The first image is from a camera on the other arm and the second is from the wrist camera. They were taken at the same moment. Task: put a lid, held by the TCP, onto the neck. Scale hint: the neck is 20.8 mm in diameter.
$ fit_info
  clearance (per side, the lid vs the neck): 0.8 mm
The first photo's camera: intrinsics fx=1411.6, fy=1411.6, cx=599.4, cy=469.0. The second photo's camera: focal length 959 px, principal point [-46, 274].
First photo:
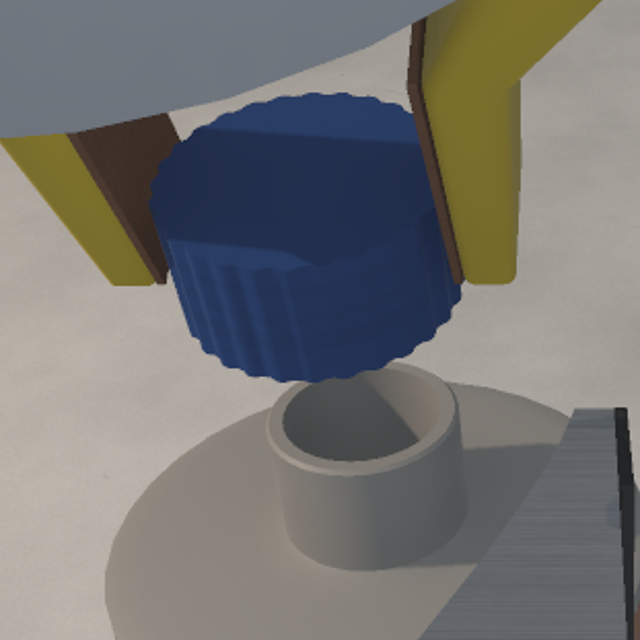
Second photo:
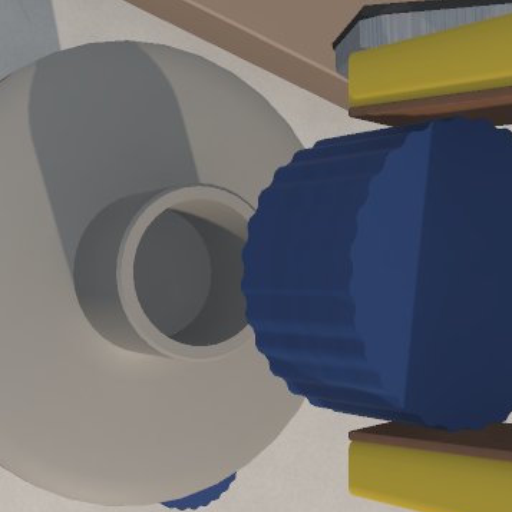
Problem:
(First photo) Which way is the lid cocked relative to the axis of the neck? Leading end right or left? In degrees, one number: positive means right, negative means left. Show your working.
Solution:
Leading end at [325, 286]
10 mm back along its center line: [306, 201]
If it were straight, that would be at [310, 193]
The difference has a component of 4.7 px left
At about 11.08 px/mm, that's 4.7 / 11.08 = 0.4 mm
Its back end leans asin(0.4 / 10) = 2° that way, so its leading end points right
Answer: 2

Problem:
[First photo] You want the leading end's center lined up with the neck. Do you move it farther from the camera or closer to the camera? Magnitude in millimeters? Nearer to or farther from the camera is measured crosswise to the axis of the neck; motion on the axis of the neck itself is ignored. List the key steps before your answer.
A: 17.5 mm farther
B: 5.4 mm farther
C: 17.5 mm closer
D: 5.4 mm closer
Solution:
The first photo: leading end at [325, 286], neck at [362, 412]
The second photo: leading end at [351, 274], neck at [201, 272]
Let g be the gap along the axis, d the offset away from the first photo's camera, and s the offset to the right in the first photo
s ≈ -1.7 mm
In the first photo it looks 12.5 mm out along the axis: 0.81 g + 0.58 d = 12.5
In the second photo it looks 14.2 mm out along the axis: 0.48 g - 0.85 d - 0.21 s = 14.2
Solving: g = 19.3 mm, d = -5.4 mm
Answer: B

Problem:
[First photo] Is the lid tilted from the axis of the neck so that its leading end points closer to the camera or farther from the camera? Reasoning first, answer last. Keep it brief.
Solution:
If it were straight, the lid would be seen about 60° from end-on
It's seen about 51° from end-on
Its back end leans 60 - 51 = 9° closer to the camera, so its leading end points farther from the camera
Answer: Farther

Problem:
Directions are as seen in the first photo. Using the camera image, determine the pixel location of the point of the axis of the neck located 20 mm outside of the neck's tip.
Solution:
[337, 250]

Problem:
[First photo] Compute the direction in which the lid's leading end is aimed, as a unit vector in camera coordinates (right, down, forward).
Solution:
[0.03, 0.68, 0.73]

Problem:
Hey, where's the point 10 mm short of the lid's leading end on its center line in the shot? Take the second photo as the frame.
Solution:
[439, 274]

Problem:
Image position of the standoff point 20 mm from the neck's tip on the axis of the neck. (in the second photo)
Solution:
[305, 271]

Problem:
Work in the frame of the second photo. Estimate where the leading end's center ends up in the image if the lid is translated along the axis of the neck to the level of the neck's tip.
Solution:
[245, 274]

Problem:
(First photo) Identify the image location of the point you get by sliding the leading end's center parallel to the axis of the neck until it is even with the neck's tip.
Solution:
[351, 444]

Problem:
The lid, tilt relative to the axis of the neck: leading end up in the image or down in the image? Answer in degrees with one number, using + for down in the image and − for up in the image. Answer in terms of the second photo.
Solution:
0
